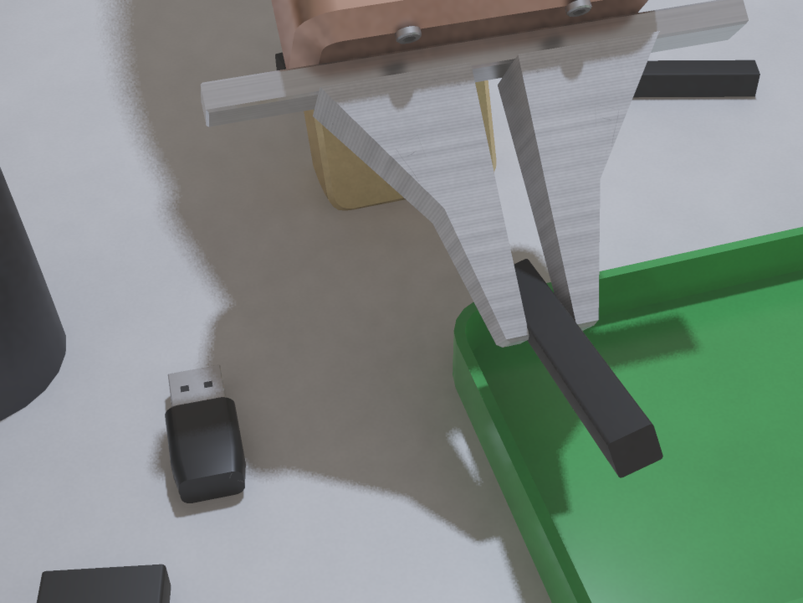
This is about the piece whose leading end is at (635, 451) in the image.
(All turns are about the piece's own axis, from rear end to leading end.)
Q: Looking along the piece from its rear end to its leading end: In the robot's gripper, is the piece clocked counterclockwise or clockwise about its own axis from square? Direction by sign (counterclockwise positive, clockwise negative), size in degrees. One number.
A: -16

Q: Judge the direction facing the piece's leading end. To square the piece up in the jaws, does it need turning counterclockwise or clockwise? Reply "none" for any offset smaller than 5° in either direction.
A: Clockwise

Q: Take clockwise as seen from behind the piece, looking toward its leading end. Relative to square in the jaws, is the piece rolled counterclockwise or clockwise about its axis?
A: Clockwise
